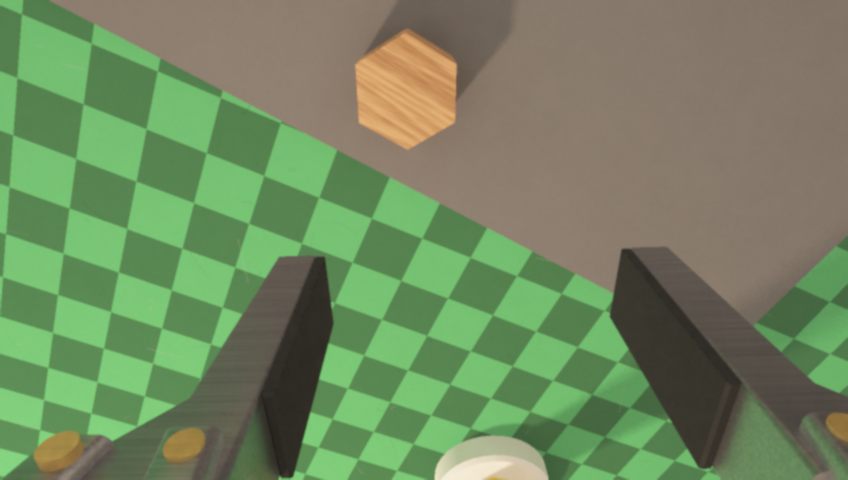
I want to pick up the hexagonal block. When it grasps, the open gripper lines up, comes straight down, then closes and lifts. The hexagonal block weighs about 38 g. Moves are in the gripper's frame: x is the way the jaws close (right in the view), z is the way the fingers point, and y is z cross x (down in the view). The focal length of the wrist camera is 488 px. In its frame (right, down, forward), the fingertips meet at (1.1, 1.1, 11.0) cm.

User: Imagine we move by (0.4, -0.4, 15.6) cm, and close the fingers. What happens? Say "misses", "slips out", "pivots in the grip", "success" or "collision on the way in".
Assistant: collision on the way in

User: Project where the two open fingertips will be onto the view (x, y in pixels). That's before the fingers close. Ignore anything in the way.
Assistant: (387, 117) and (513, 113)

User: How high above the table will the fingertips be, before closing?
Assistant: 1.9 cm
